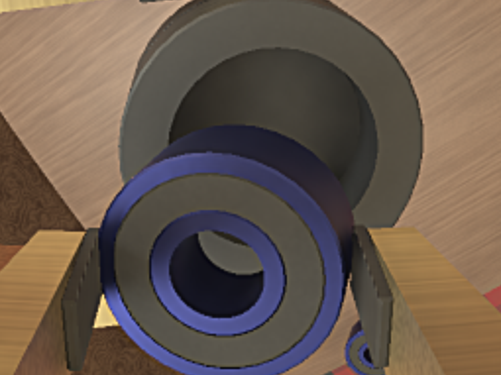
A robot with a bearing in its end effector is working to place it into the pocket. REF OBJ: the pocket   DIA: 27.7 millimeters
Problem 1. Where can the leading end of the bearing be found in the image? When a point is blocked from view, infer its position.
[240, 234]
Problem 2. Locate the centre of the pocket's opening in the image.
[273, 151]
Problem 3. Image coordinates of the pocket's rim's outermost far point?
[296, 245]
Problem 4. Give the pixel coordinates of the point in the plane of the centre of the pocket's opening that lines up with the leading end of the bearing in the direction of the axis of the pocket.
[234, 199]
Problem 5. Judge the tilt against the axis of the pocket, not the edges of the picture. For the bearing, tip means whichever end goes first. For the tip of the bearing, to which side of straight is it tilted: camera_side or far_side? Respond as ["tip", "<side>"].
["tip", "far_side"]
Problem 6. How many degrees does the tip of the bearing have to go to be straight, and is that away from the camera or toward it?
4°, toward the camera
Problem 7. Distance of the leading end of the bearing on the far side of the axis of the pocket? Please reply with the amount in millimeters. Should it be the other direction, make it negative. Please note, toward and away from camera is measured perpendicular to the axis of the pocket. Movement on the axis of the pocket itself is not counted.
5.1
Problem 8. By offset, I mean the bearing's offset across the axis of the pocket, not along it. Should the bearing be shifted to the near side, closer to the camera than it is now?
Yes
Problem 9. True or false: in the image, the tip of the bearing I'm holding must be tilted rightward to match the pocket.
False
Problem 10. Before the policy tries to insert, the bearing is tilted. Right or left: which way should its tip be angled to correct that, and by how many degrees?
Left, 15 degrees
